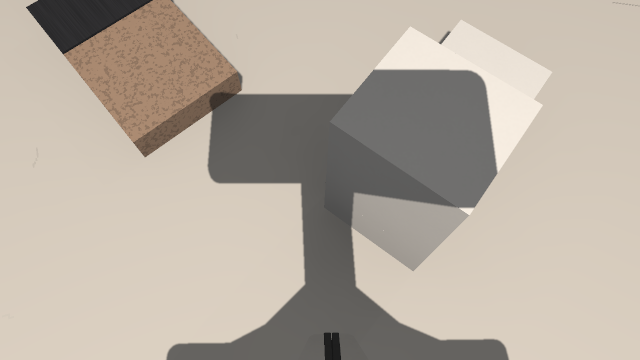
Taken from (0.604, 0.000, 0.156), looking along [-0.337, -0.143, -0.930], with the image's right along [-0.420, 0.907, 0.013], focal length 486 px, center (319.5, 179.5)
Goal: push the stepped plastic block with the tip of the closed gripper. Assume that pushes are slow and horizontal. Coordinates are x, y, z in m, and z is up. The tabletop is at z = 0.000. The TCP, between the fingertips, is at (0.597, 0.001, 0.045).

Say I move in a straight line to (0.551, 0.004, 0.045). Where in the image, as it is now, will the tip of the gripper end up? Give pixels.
(417, 171)

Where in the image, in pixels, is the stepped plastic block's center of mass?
(429, 145)

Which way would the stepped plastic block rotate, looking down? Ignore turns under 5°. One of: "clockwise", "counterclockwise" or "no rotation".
no rotation
